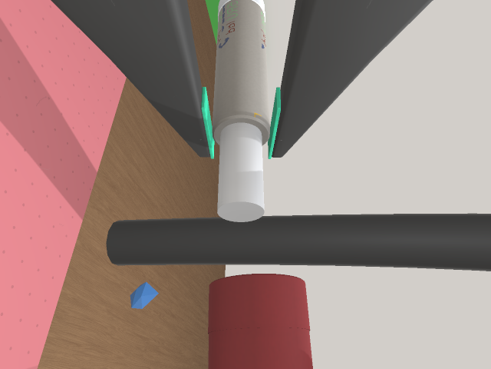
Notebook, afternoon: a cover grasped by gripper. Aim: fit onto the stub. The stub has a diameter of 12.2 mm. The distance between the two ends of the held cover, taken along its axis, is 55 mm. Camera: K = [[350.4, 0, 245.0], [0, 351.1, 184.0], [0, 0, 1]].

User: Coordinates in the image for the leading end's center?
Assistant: (257, 284)
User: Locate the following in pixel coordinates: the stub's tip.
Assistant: (240, 212)
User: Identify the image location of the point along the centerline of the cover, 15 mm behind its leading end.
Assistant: (259, 355)
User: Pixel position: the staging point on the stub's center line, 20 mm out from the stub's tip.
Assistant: (240, 290)
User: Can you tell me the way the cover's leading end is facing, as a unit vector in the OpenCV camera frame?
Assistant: [-0.02, -0.89, 0.46]
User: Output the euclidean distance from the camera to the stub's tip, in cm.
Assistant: 9.1 cm
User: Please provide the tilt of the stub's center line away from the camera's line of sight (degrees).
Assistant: 65°
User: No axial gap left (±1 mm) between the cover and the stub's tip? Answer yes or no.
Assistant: no
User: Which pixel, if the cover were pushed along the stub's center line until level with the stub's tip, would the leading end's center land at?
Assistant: (255, 213)
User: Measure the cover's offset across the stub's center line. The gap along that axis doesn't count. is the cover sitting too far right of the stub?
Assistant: yes
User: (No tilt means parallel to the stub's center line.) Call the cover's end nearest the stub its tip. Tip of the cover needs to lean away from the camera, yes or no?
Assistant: Yes
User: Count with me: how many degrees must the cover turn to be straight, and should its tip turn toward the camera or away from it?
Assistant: 3 degrees, away from the camera.
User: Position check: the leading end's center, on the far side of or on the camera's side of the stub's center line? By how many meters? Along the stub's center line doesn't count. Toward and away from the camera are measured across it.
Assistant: far side, 0.0006 m
